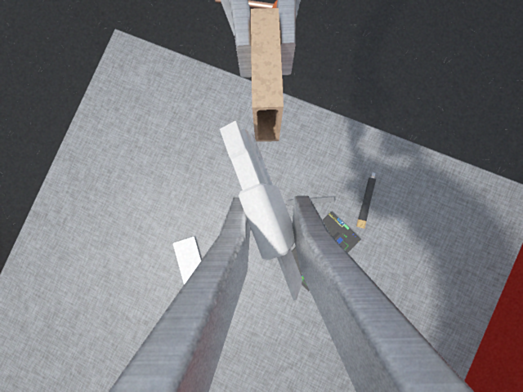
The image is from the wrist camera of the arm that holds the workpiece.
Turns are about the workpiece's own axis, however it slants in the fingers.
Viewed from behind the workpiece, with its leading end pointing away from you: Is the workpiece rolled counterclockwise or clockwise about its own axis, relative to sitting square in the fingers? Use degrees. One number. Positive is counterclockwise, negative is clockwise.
+17.0

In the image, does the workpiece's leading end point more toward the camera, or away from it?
away

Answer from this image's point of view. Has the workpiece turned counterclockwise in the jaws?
yes
